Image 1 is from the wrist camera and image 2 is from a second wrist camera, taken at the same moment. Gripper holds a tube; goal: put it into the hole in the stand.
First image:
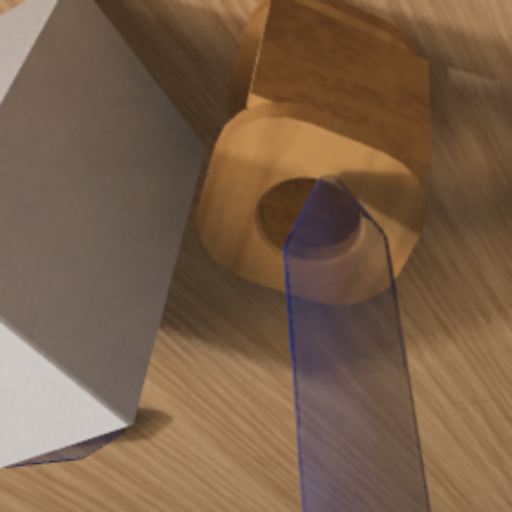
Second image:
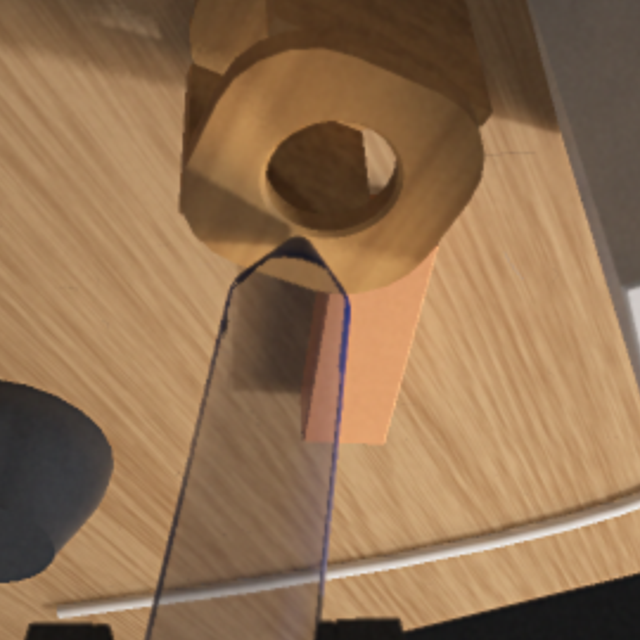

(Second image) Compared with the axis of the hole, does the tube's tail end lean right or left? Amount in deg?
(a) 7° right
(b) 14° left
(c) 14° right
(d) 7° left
d
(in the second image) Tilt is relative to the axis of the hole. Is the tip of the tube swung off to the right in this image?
Yes.
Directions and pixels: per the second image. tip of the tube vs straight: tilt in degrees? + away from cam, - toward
+8°
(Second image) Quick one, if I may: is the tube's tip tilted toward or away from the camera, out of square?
Away
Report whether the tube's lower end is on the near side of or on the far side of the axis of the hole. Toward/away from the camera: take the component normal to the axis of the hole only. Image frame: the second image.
Far side
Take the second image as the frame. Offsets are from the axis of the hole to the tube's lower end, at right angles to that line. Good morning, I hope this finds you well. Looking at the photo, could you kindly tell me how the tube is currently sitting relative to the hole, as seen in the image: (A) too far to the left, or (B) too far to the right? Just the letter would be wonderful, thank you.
A
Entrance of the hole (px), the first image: [310, 224]
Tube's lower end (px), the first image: [328, 183]
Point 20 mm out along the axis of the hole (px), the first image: [303, 289]
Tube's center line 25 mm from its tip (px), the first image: [340, 281]
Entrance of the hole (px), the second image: [331, 182]
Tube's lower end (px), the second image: [298, 248]
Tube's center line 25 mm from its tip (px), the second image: [283, 340]
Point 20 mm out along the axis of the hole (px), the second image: [338, 266]
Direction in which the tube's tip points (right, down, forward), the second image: [0.12, -0.71, 0.70]
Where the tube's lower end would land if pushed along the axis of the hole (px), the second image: [298, 238]
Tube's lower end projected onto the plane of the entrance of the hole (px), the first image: [329, 176]
